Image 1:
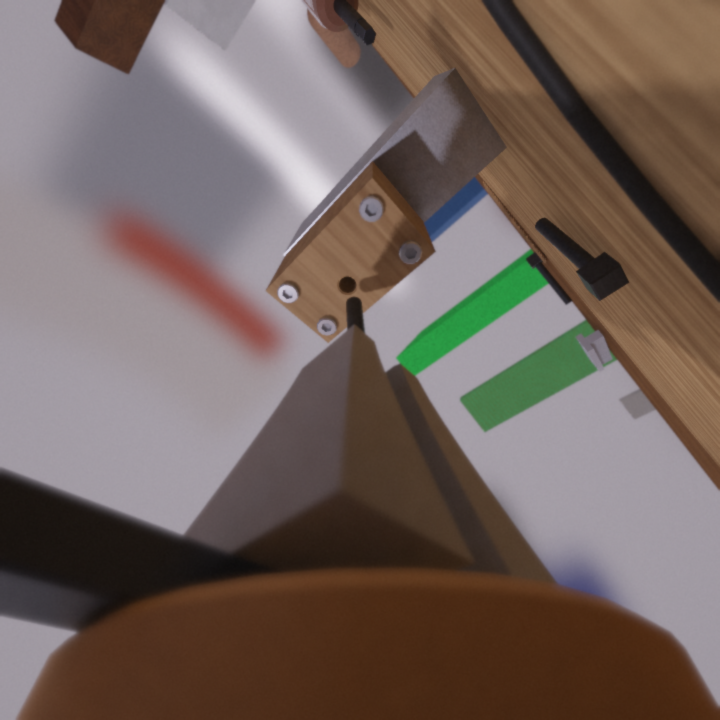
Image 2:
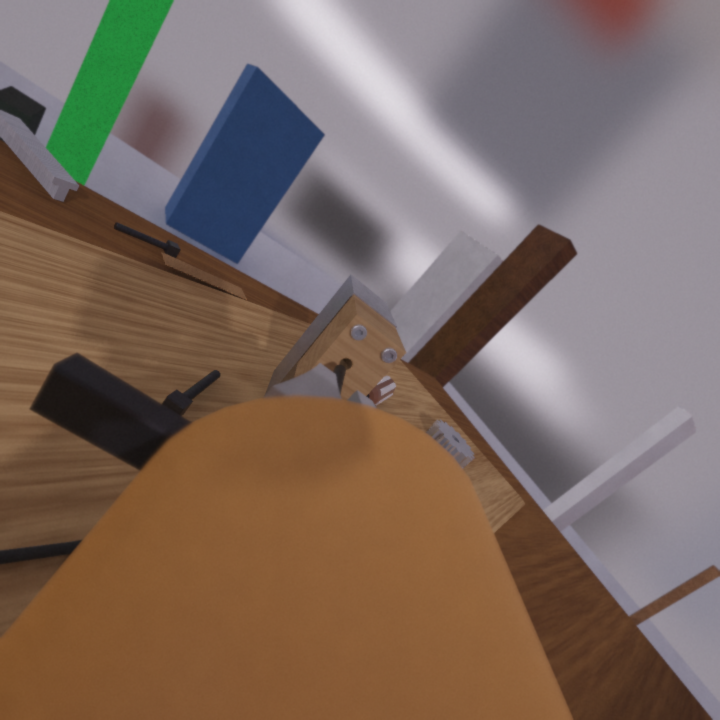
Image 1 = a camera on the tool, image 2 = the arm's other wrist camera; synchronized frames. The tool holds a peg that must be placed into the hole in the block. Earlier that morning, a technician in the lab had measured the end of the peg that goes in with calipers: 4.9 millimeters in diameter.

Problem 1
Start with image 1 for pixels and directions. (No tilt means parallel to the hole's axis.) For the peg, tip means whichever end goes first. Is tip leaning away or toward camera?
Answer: toward
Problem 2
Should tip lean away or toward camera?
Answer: away
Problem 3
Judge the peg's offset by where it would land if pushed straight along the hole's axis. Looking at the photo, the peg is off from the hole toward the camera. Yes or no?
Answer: No
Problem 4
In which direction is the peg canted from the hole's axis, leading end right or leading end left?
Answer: left
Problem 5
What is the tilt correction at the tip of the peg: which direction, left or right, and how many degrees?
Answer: Right, 6°
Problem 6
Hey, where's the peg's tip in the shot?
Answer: [353, 303]
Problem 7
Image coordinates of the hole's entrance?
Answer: [347, 285]
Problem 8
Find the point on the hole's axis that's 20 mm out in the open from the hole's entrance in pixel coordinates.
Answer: [343, 315]
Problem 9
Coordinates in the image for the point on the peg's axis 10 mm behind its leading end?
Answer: [355, 322]
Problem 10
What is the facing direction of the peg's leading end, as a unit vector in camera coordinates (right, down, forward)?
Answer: [-0.06, -0.66, 0.75]
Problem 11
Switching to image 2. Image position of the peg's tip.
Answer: [340, 369]
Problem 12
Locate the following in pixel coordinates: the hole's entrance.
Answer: [345, 364]
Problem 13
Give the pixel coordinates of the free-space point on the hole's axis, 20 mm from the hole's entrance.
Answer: [346, 386]
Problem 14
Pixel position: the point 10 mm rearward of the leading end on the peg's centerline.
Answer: [337, 378]
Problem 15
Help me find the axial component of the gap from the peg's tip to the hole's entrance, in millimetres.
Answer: 8.6
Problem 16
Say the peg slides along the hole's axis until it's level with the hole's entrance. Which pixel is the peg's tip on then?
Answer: [340, 361]
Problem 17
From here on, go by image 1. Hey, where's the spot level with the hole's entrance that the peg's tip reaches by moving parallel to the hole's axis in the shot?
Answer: [354, 291]
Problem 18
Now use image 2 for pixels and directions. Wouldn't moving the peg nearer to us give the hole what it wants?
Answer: No
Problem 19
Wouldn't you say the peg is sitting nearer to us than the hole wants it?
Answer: Yes
